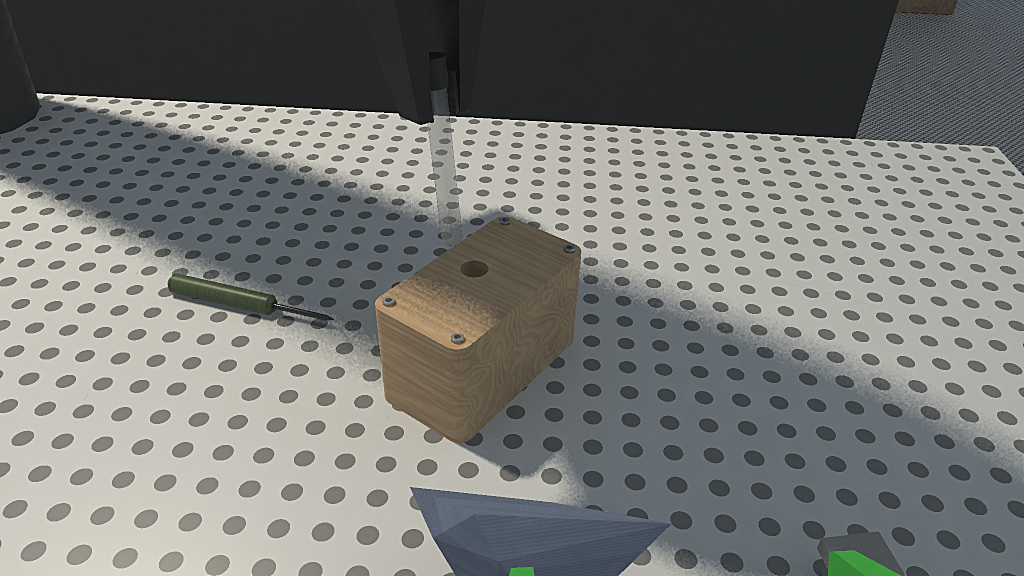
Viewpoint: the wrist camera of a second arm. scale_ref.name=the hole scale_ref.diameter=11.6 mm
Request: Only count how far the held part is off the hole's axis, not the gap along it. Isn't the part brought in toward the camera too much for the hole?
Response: Yes
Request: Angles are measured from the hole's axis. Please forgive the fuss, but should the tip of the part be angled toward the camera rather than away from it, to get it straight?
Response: No
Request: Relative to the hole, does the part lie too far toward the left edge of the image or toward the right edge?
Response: It lies too far toward the left edge.
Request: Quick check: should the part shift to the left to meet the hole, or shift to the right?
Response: It should shift to the right.
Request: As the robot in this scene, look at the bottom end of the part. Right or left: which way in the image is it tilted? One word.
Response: right
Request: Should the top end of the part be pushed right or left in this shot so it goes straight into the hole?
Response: Right.
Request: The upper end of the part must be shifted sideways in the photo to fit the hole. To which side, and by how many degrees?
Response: Right, 5°
